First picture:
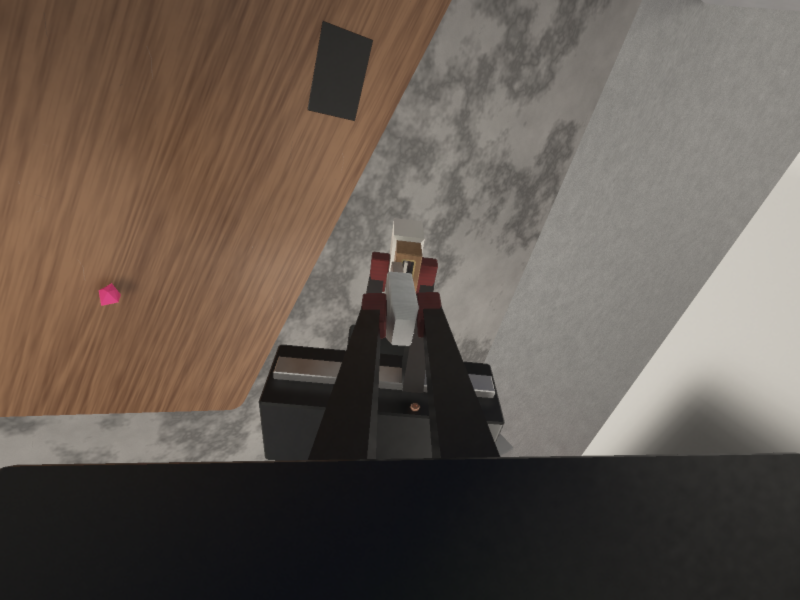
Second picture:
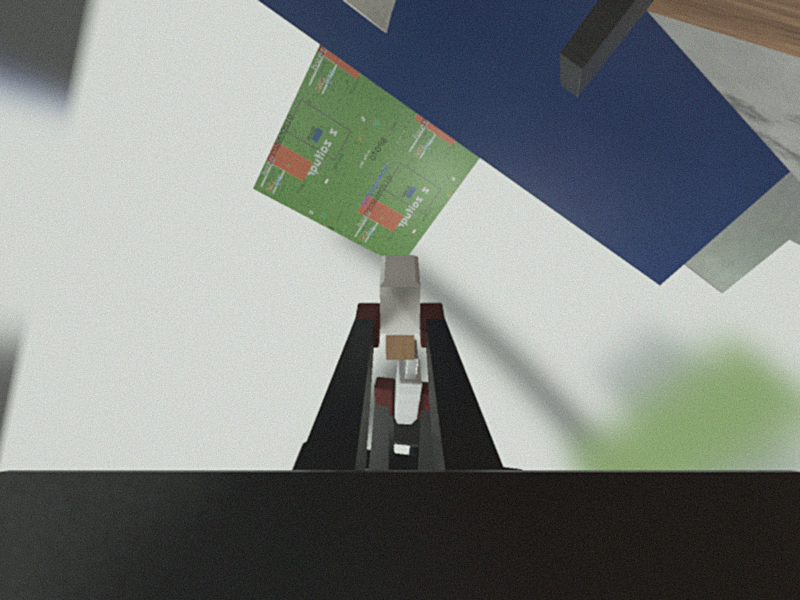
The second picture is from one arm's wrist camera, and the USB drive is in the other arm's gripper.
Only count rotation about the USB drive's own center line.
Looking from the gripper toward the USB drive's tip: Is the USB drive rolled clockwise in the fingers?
Yes
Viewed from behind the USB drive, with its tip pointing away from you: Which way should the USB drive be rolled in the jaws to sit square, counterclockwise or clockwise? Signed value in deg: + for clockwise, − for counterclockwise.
-9
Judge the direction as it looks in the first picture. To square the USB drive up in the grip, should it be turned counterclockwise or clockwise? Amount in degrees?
9 degrees counterclockwise
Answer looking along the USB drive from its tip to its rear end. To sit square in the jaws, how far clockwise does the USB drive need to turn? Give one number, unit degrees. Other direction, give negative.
9
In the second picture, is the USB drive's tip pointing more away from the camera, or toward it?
Toward
